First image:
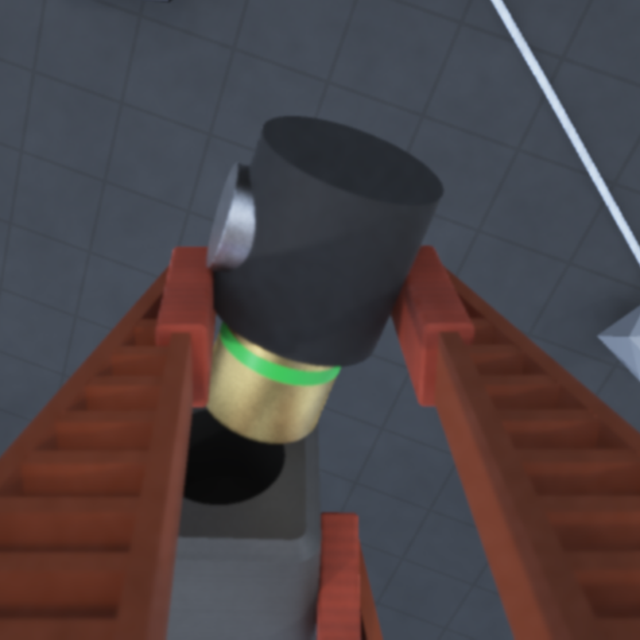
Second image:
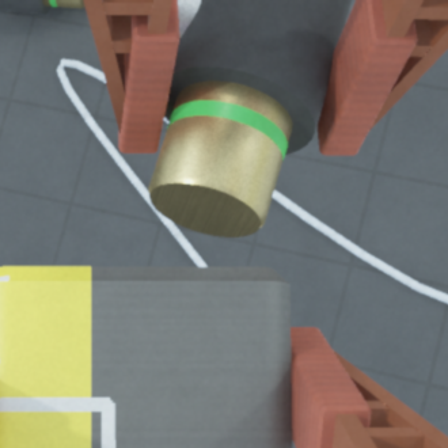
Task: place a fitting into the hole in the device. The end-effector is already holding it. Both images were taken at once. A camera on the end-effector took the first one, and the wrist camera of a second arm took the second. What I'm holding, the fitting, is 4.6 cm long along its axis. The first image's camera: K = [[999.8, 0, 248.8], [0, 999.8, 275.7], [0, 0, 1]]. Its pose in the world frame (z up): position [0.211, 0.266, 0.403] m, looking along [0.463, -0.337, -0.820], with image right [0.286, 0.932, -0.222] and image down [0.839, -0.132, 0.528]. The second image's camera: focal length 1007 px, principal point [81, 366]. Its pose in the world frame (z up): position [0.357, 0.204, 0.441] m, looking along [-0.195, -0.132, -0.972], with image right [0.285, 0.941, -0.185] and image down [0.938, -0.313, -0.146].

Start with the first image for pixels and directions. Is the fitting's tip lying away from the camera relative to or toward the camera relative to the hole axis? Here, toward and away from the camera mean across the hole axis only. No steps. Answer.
toward

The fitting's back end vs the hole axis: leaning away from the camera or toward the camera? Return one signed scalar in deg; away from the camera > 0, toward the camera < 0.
8.5

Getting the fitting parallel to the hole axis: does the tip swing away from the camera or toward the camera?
away

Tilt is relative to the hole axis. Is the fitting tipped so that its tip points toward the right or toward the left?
Its tip points toward the left.

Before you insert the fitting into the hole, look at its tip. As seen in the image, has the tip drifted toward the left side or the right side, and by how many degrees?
The left side, 17.9 degrees
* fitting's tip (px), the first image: [257, 405]
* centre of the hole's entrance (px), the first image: [220, 454]
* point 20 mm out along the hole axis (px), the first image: [217, 368]
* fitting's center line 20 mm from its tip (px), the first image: [296, 305]
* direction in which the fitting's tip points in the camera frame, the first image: [-0.30, 0.84, 0.45]
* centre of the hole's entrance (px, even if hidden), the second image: [165, 285]
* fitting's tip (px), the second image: [204, 211]
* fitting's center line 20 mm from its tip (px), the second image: [236, 106]
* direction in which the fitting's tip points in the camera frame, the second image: [-0.30, 0.93, -0.22]
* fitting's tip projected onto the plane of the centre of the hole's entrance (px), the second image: [205, 284]
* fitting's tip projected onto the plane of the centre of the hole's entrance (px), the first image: [257, 456]

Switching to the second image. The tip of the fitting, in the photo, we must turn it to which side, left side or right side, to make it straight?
right

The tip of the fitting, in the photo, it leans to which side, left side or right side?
left
